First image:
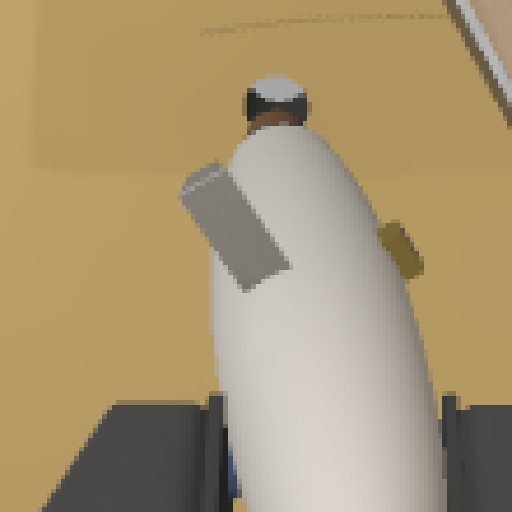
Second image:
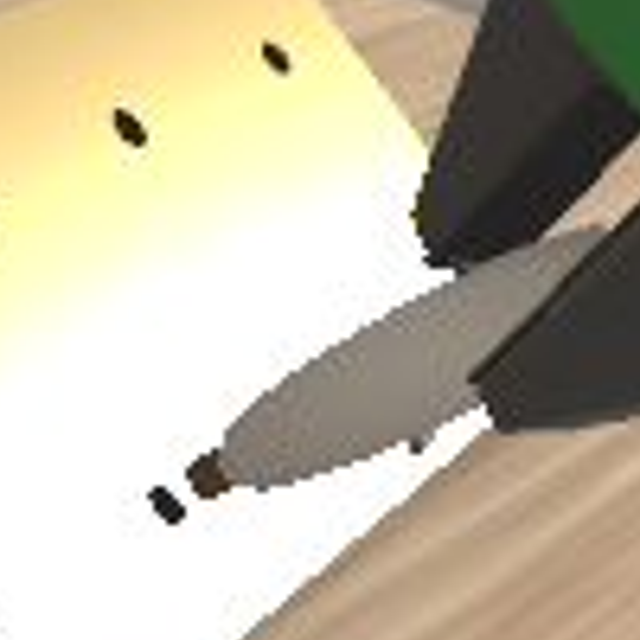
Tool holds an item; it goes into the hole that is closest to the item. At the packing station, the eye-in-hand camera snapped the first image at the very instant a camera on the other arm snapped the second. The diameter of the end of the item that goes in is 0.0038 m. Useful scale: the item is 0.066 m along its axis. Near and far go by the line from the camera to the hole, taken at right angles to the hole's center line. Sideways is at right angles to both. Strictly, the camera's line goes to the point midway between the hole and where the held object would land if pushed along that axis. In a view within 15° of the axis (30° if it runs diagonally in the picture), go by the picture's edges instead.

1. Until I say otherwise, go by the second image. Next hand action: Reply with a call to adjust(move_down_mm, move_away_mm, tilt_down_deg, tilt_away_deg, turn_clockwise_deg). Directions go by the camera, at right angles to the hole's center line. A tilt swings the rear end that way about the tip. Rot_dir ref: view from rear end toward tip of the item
adjust(-0.1, 0.0, -7, 0, 0)
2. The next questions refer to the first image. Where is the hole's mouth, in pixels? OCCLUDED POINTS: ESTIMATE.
[276, 107]
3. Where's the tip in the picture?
[275, 137]
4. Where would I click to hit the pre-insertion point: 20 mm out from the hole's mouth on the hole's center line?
[265, 273]
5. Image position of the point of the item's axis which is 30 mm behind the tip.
[327, 397]
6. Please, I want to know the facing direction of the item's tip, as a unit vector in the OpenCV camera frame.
[-0.11, -0.59, 0.80]
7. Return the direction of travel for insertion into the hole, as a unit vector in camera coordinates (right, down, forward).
[0.00, -0.64, 0.77]
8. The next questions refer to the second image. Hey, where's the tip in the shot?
[199, 481]
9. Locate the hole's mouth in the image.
[166, 504]
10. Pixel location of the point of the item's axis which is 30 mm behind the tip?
[478, 336]
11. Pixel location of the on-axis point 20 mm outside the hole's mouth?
[328, 384]
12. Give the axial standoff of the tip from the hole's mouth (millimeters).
4.2 mm
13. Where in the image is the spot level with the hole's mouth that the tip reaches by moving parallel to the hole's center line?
[166, 505]
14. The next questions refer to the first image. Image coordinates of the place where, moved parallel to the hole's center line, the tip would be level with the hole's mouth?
[277, 107]
